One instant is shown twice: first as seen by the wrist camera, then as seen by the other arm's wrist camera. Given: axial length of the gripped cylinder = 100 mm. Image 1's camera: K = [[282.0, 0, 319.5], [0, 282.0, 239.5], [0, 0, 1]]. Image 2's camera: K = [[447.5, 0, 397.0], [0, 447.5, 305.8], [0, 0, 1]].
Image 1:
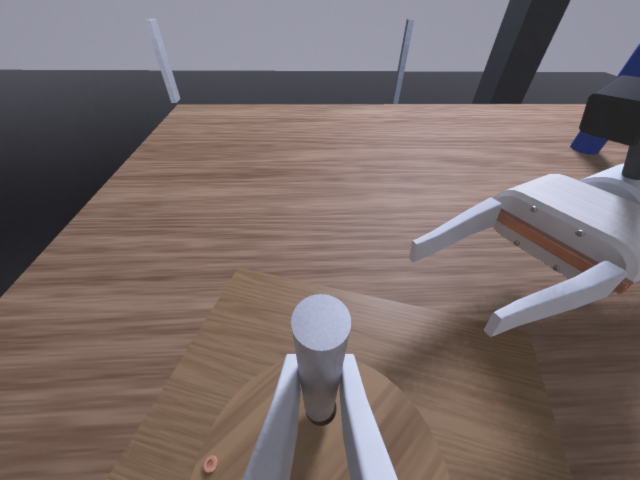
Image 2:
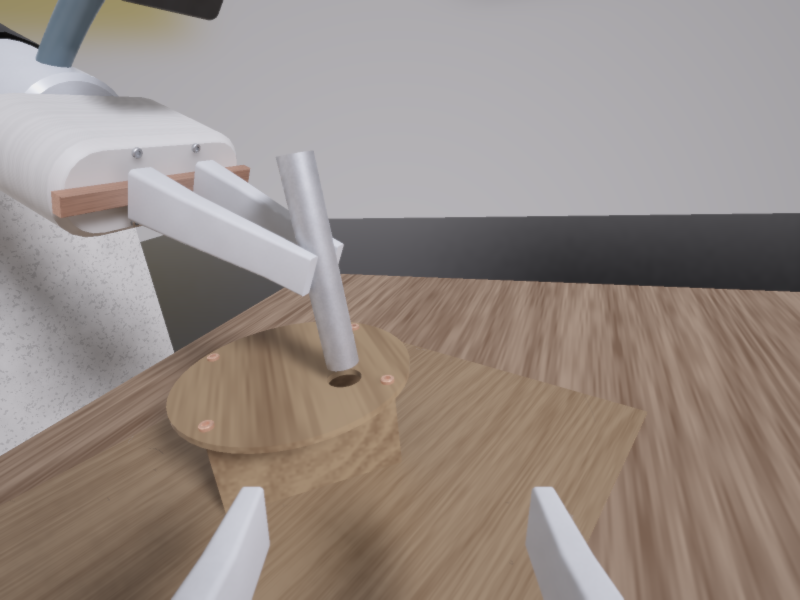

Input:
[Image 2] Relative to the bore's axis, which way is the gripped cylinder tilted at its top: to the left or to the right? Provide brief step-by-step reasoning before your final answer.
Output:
Tip at (342, 363)
50 mm back along its center line: (320, 266)
If it were straight, that would be at (328, 266)
The difference has a component of 7.5 px to the left
At about 2.21 px/mm, that's 7.5 / 2.21 = 3.4 mm
Its top leans asin(3.4 / 50) = 4° that way, so its tip points to the right
So: left
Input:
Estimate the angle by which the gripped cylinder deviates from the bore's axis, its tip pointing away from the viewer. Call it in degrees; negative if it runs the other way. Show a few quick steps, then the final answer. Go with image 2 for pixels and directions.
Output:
If it were straight, the gripped cylinder would be seen about 62° from end-on
It's seen about 65° from end-on
Its top leans 65 - 62 = 3° away from the viewer, so its tip points toward the viewer
So: -3
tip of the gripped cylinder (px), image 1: (319, 403)
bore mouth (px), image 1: (320, 407)
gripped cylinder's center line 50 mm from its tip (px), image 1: (319, 375)
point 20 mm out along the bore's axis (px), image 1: (321, 395)
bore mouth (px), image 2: (344, 377)
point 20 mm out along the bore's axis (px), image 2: (338, 342)
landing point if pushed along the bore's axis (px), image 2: (344, 376)
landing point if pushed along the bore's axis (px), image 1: (319, 408)
